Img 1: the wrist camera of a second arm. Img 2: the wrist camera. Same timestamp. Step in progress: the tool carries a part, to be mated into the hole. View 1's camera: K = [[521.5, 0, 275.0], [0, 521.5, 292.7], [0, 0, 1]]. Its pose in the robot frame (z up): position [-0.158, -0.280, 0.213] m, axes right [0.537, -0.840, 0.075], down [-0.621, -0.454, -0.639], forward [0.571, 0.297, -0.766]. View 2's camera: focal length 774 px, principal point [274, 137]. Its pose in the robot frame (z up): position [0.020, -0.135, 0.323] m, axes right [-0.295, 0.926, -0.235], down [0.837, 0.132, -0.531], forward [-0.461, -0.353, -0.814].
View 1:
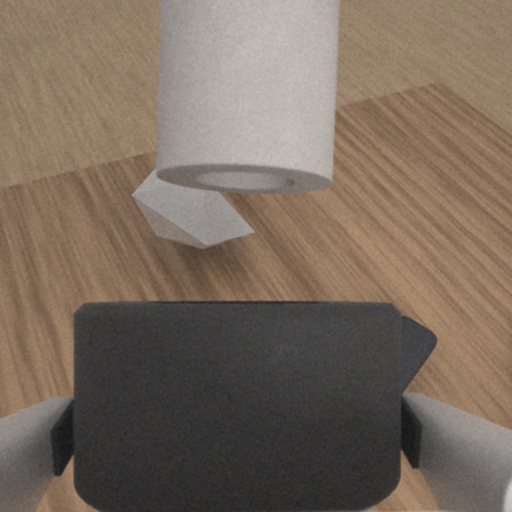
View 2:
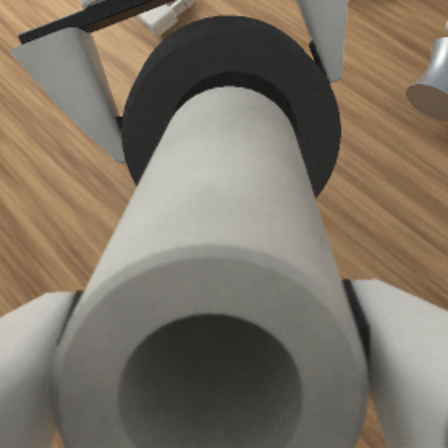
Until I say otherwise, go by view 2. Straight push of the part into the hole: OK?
No. Swing the part's rear end 3° to the right and 2° toward the bottom of the picture, pivoting on its tip. Shift the part 2.1 mm to the right and 1.3 mm toward the bottom of the picture. Then slide it straight in.
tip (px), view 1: [245, 181]
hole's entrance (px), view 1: [238, 302]
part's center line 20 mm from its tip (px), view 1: [248, 92]
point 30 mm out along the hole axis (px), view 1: [238, 173]
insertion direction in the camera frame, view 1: [0.00, 1.00, 0.00]
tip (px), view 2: [230, 153]
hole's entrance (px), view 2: [234, 135]
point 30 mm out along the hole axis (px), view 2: [237, 159]
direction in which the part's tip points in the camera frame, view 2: [-0.04, -0.21, 0.98]
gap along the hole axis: 27.8 mm
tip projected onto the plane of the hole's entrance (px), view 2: [227, 131]
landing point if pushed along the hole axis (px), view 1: [244, 302]
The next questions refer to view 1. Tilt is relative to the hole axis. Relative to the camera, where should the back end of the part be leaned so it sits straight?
Away from the camera
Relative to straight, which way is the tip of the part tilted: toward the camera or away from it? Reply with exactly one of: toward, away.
away
